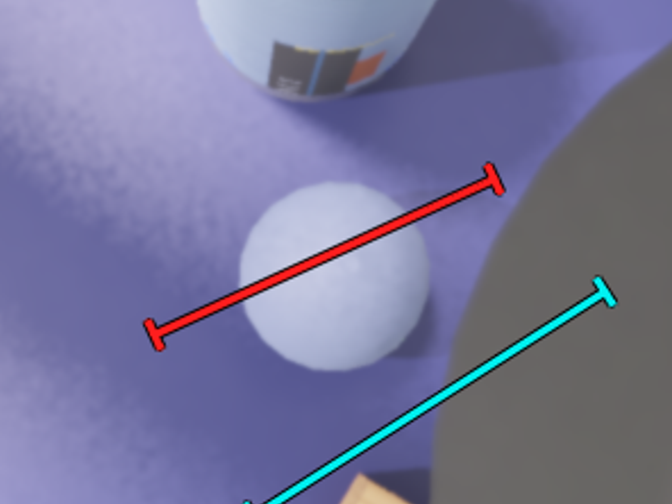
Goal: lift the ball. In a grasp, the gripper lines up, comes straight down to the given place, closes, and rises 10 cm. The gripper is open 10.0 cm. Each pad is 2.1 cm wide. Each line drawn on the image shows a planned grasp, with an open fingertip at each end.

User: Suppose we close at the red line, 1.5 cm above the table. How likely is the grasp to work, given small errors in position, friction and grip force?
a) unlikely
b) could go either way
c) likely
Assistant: c
